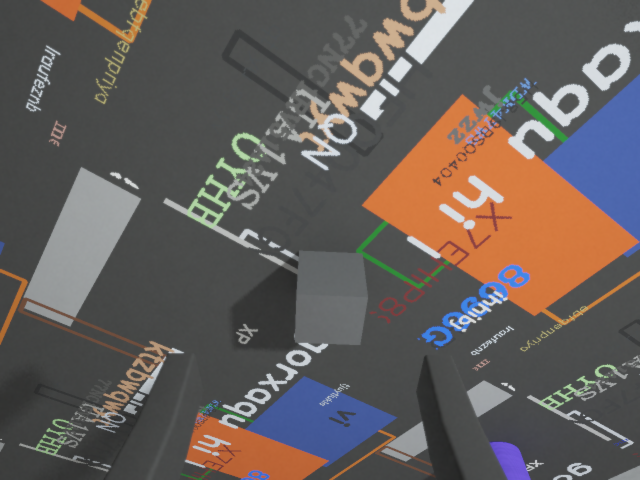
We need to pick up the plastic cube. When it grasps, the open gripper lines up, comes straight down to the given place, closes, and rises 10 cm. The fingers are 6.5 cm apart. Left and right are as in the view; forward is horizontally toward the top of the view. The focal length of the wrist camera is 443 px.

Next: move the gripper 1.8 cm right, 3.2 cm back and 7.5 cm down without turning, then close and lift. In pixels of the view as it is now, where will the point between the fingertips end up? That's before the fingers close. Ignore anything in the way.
(352, 285)

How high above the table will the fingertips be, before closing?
1.9 cm

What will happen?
It's held firmly, and lifts cleanly.

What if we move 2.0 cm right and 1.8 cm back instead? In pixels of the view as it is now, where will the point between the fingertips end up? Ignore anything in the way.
(372, 409)

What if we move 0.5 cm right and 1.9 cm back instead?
(324, 410)
